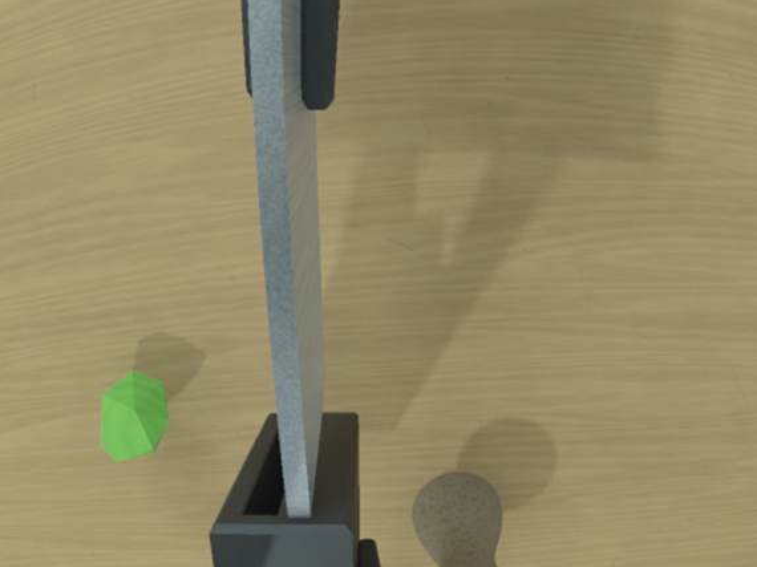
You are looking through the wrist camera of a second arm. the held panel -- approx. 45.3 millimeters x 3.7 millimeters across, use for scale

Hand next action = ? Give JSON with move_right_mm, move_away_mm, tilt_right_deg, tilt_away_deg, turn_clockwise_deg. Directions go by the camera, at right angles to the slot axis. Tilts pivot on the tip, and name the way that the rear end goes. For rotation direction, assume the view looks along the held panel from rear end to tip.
{"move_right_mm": -6.5, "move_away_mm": 4.7, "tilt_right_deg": 2, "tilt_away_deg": 16, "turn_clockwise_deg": 0}

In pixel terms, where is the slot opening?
(278, 463)

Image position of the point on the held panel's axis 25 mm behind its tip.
(301, 322)

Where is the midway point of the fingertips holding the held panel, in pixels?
(292, 105)

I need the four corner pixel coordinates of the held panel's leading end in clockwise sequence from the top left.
(309, 382), (325, 382), (310, 518), (288, 518)

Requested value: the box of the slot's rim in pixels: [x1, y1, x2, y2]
[241, 426, 304, 514]

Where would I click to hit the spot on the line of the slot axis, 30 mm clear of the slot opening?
(270, 316)

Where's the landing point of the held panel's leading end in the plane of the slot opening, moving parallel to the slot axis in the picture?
(310, 469)
